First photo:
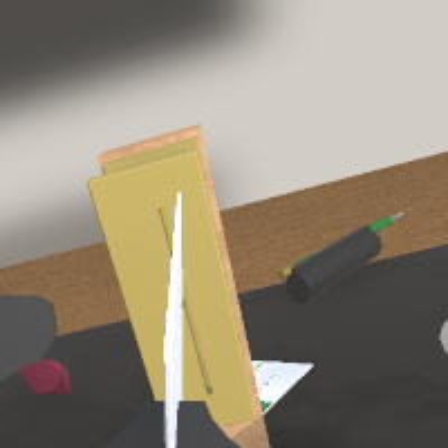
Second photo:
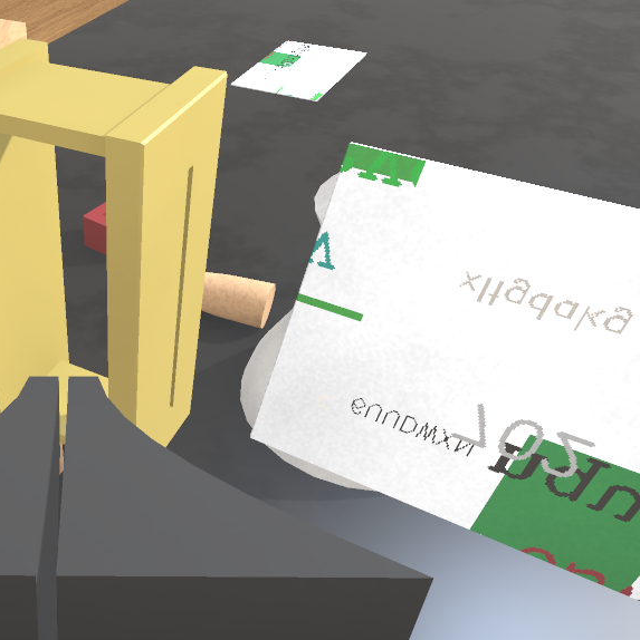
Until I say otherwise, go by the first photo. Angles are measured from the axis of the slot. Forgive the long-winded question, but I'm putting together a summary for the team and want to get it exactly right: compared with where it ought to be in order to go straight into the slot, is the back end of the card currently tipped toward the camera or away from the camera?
Away
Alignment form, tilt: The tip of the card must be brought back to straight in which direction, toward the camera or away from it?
The tip must be brought back 2° away from the camera.
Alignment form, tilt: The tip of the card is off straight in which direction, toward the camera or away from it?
The tip is off straight by 2° toward the camera.
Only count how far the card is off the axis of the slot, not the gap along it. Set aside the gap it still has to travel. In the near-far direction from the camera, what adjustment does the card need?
Move it farther from the camera.
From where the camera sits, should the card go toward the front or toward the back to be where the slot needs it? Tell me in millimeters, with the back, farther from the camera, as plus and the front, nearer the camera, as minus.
+7 mm
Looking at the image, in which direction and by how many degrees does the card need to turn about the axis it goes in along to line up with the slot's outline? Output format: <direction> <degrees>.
counterclockwise 14
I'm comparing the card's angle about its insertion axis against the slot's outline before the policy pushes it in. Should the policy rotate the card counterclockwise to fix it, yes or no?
Yes.
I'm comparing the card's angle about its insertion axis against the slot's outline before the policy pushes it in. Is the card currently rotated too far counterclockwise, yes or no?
No.
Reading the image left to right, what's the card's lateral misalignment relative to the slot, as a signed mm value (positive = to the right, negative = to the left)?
-2 mm
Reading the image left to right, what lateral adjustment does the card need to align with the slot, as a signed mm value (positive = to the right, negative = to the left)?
+2 mm
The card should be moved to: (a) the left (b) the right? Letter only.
b
